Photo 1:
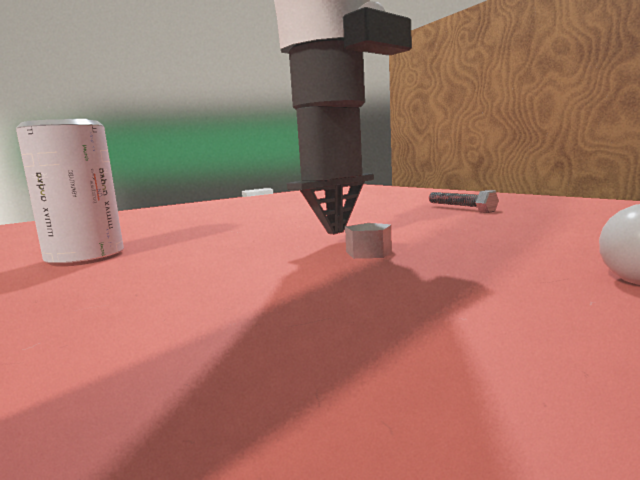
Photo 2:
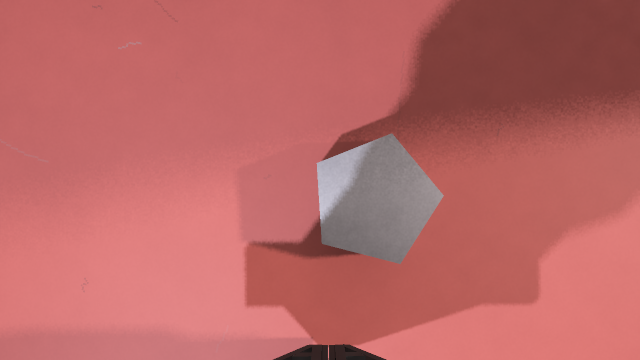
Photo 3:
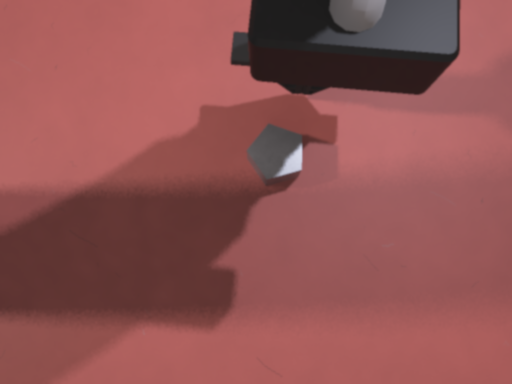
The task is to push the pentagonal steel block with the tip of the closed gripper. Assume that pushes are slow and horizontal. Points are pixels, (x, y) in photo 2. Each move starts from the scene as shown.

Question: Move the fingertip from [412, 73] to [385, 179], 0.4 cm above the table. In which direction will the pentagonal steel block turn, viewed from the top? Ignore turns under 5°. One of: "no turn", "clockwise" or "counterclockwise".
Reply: no turn

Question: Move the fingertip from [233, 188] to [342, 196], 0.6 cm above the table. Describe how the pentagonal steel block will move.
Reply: It slides along with almost no turn.
